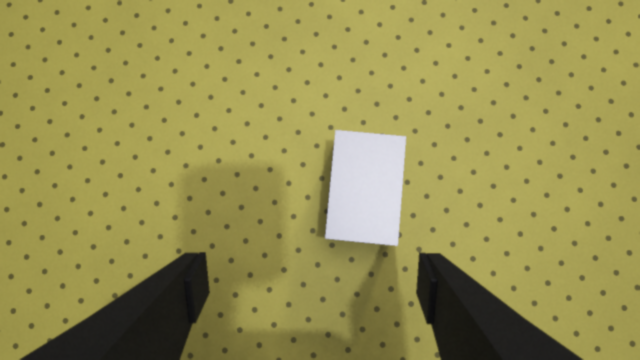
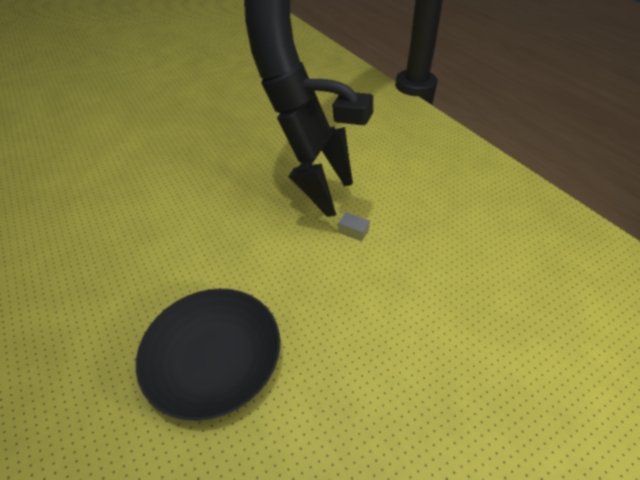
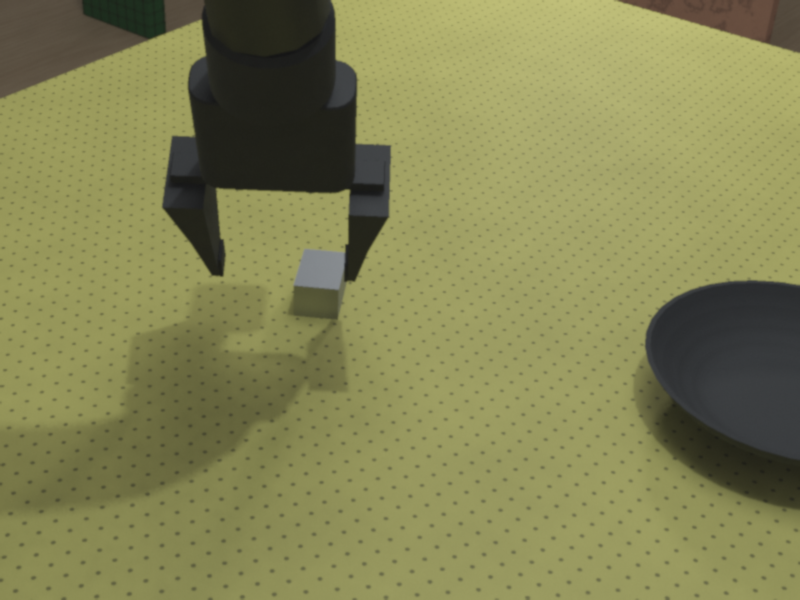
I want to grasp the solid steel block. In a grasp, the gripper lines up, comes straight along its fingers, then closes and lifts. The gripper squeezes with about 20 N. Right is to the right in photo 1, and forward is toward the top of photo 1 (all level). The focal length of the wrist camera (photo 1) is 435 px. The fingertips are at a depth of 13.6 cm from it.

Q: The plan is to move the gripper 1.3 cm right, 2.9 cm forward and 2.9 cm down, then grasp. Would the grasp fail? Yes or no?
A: No

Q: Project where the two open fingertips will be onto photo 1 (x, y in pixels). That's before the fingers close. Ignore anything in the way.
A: (263, 188) and (432, 188)
